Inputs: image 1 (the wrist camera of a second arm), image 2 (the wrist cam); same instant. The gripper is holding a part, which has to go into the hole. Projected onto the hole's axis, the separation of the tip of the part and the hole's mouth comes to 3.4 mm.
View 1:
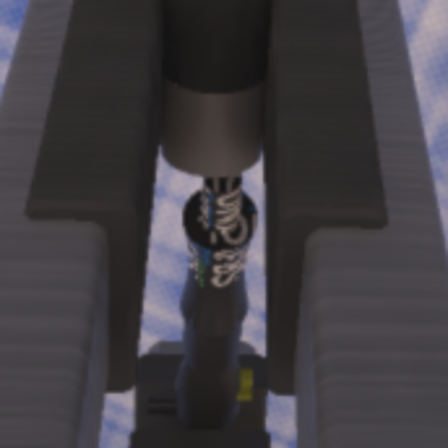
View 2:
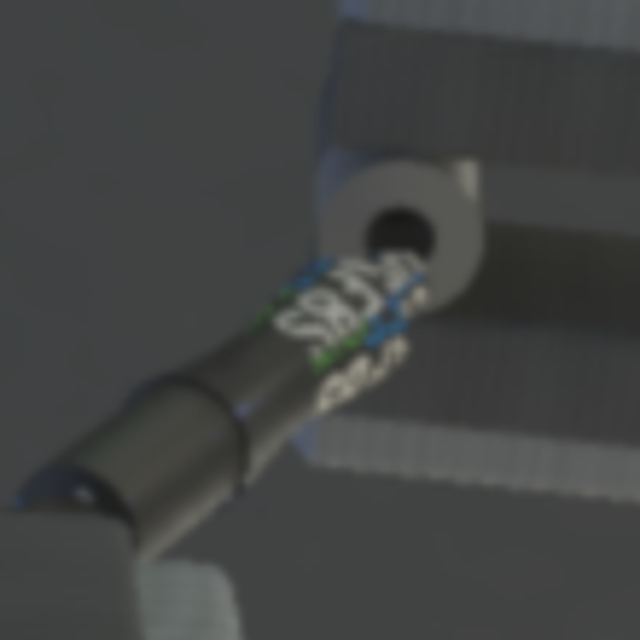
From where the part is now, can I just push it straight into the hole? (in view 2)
No. Swing the part's tail end 24° right and 5° to the far side, pivoting on its leading end. Shift the part 1 mm to the near side. Then guide it straight in.
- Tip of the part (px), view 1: (222,176)
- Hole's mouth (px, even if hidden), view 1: (211,148)
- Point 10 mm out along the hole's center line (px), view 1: (208,227)
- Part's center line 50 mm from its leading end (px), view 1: (209,370)
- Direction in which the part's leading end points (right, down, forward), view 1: [0.10, -0.62, -0.78]
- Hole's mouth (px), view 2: (399,240)
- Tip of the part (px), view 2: (398,279)
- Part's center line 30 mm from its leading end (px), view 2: (183,446)
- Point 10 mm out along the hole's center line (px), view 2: (403,301)
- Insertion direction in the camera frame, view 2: [0.07, -0.49, 0.87]
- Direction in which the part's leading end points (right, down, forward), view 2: [0.48, -0.40, 0.78]
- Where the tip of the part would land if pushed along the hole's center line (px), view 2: (397,258)
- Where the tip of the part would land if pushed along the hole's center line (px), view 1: (224,148)
